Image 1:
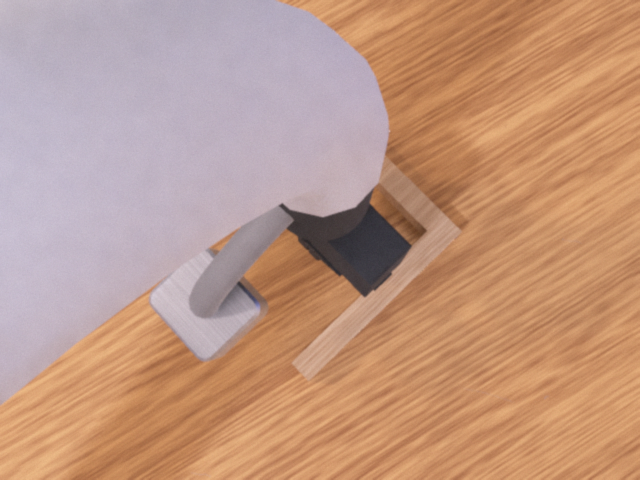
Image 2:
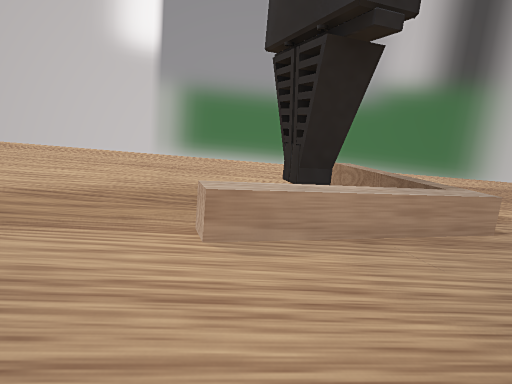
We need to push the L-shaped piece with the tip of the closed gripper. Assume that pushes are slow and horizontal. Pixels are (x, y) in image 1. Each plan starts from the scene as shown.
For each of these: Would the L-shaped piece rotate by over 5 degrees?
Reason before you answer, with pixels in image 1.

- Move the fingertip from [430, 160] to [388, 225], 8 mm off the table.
Center of mass: [377, 240]
The line of the push goes through the center of mass.
That leaves almost no lever to turn it.
Answer: No.

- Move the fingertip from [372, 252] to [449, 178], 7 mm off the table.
Center of mass: [377, 240]
Looking along the push, its line passes 3 mm right of the center of mass.
That leaves almost no lever to turn it.
Answer: No.

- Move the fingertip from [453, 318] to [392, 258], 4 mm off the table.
Center of mass: [377, 240]
The line of the push goes through the center of mass.
That leaves almost no lever to turn it.
Answer: No.

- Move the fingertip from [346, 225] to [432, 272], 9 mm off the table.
Center of mass: [377, 240]
Looking along the push, its line passes 1 mm right of the center of mass.
That leaves almost no lever to turn it.
Answer: No.

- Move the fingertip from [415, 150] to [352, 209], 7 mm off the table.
Center of mass: [377, 240]
Looking along the push, its line passes 24 mm right of the center of mass.
Pushing on the right turns it counterclockwise.
Answer: Yes.

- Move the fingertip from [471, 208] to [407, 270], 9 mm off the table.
Center of mass: [377, 240]
Looking along the push, its line passes 25 mm left of the center of mass.
Pushing on the left turns it clockwise.
Answer: Yes.
